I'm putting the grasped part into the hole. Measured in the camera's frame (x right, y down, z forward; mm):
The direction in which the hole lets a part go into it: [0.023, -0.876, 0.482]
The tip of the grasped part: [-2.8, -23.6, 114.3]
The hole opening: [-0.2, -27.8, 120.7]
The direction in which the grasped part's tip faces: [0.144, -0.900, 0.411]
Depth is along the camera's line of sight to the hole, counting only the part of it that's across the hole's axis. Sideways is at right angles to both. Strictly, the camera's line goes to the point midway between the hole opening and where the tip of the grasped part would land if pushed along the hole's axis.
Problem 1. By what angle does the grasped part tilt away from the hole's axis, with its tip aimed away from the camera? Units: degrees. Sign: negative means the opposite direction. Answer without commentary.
-4.5
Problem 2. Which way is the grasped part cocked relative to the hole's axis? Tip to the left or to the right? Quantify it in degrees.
Right, 6.8°
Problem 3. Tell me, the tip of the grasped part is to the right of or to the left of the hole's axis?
Left
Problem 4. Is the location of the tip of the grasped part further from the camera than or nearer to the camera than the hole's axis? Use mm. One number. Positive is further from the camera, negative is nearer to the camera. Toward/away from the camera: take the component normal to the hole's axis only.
-3.4
